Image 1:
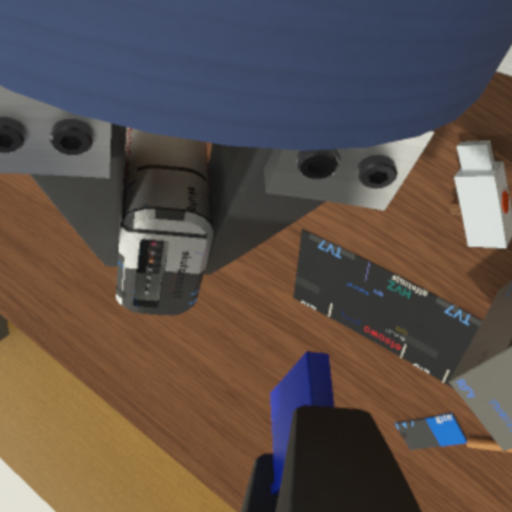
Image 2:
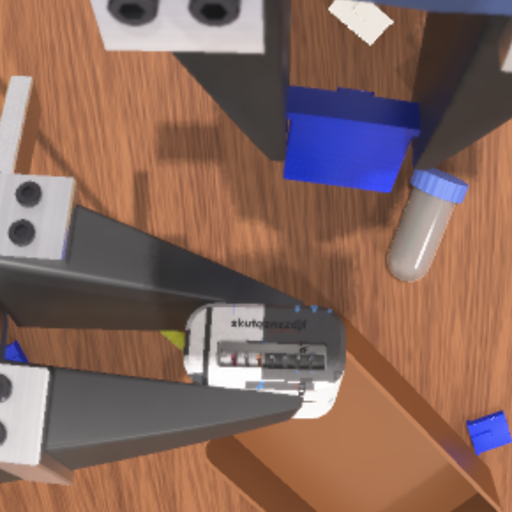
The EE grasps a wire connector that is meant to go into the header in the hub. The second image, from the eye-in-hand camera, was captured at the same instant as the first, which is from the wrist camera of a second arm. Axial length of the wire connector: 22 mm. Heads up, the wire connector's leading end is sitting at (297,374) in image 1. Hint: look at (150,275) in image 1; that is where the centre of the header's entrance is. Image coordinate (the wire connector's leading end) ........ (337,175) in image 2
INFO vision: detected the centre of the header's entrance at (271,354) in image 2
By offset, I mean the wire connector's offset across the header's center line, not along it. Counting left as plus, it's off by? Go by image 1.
-28.4 mm

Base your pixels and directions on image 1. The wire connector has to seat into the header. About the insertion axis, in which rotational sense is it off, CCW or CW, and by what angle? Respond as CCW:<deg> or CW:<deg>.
CW:4

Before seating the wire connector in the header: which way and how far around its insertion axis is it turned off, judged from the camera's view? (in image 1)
clockwise 4°

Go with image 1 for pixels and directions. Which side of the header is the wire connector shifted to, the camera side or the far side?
The far side, 18.4 mm.

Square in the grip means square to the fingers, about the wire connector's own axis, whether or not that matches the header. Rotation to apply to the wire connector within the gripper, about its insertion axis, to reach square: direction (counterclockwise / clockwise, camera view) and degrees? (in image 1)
counterclockwise, 3°

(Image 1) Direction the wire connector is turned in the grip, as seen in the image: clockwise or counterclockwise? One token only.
clockwise

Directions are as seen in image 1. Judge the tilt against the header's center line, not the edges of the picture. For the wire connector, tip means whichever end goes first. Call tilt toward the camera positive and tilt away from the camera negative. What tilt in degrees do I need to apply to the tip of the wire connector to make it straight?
-4°

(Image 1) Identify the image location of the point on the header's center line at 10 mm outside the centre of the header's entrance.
(148,318)

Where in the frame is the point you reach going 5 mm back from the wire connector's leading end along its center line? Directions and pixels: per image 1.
(299,396)

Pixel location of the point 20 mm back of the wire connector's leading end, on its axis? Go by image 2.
(353,114)

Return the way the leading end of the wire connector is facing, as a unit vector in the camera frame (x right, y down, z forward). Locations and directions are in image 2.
[0.00, 0.37, 0.93]

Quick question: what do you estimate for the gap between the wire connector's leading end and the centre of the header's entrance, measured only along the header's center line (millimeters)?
12.3 mm

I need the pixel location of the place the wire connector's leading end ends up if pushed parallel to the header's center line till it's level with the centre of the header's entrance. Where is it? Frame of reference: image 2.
(334,204)

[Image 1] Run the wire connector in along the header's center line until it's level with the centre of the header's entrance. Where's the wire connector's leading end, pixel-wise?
(292,323)

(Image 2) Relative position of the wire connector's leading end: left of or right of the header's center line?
Right

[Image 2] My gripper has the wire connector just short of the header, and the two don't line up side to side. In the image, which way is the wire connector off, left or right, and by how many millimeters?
Right, 10.6 mm
